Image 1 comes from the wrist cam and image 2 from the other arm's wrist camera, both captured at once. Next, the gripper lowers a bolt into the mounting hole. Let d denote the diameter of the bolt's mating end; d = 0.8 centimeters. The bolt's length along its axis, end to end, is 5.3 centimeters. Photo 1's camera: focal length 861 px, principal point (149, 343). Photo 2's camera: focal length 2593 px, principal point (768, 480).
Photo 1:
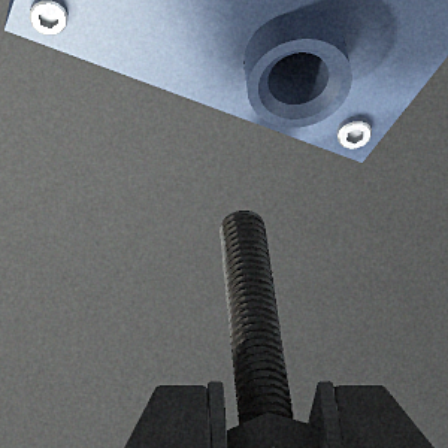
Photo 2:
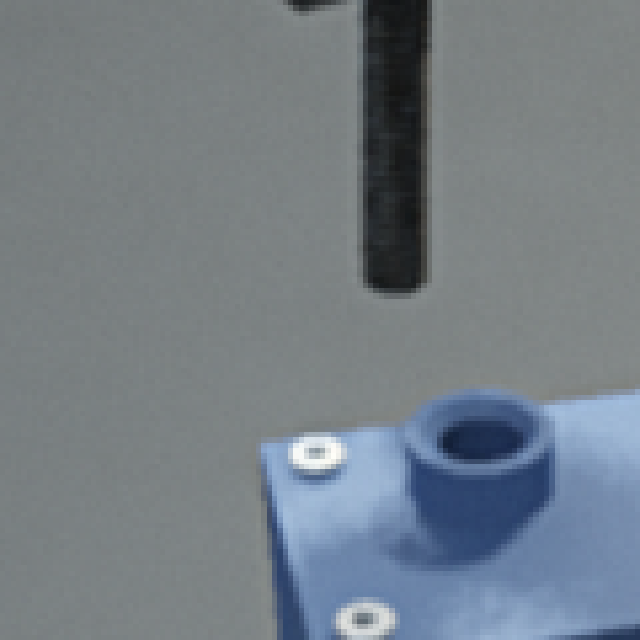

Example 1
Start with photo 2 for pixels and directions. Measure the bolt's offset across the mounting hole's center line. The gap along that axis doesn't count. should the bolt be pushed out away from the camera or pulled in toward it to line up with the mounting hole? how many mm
pulled in toward the camera, 26 mm
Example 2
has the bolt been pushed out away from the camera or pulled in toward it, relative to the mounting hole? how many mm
pushed out away from the camera, 26 mm
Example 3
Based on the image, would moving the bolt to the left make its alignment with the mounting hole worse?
Yes
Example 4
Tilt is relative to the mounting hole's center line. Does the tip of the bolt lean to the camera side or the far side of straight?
It leans to the far side, by 4°.
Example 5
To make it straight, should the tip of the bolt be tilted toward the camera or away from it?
The tip should be tilted 4° toward the camera.
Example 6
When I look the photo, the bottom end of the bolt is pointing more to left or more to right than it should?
left
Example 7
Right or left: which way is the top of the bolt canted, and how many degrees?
Right, 2 degrees
